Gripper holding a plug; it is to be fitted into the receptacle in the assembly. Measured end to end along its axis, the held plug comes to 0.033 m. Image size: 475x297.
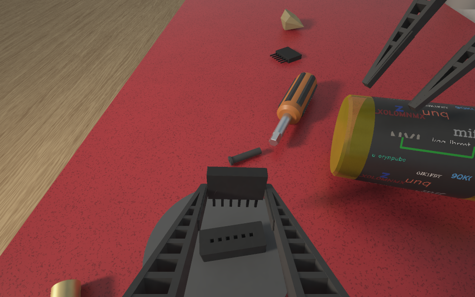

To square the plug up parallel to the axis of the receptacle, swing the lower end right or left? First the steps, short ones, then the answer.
Lower end at [234, 205]
30 mm back along its center line: [237, 175]
If it were straight, that would be at [230, 176]
The difference has a component of 7.0 px right
At about 1.9 px/mm, that's 7.0 / 1.9 = 3.7 mm
Its back end leans asin(3.7 / 30) = 7° that way, so its lower end points left
Final answer: right
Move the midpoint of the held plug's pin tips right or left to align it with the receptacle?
left
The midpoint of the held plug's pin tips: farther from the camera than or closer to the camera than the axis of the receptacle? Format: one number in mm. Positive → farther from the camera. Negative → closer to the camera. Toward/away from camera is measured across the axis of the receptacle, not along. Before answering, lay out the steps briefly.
Lower end at [234, 205], receptacle at [231, 237]
Gap along the axis ≈ 17.9 mm
Pushed straight in, it lands at [236, 219]
Its miss has a component of 16.9 px farther from the camera
Scale that way ≈ 1.45 px/mm
Offset = 16.9 / 1.45 = 11.7 mm
Final answer: 11.7
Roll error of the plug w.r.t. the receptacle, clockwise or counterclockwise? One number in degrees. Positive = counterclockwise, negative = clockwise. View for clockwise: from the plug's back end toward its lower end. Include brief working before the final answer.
Across its lower end, its midline runs from [212, 205] to [256, 206]
Matched to the receptacle, that would run from [212, 207] to [256, 203]
So it's rolled about 7° clockwise
Final answer: -7
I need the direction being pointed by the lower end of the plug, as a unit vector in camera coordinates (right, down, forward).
[-0.04, 0.70, 0.71]
